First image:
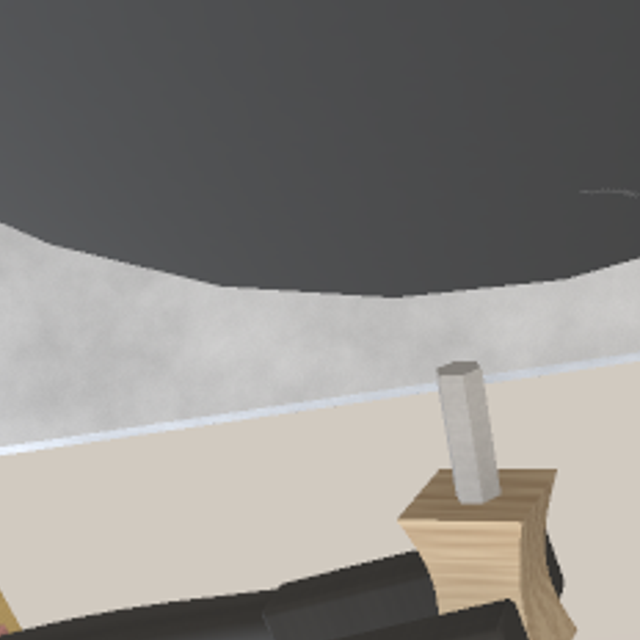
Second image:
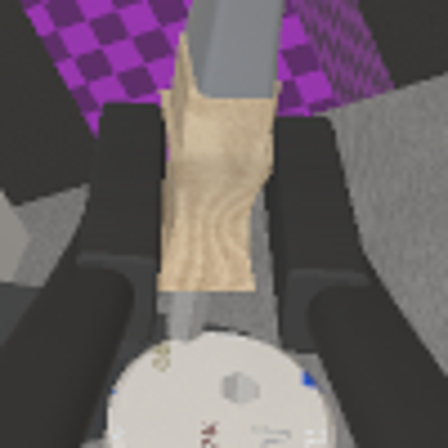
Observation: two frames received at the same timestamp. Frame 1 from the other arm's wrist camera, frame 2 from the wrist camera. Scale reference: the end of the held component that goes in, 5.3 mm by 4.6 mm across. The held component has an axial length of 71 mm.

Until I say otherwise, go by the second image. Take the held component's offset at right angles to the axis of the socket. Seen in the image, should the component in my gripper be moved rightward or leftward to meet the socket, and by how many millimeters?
Rightward, 8.9 mm

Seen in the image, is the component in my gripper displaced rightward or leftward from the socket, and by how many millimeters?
Leftward, 8.9 mm

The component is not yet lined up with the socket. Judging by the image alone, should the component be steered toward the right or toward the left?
Toward the right

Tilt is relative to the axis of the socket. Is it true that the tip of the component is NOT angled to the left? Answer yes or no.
no

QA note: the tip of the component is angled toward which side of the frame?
Left

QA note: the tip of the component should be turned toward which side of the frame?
Right

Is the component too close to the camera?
Yes.

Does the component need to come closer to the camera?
No.
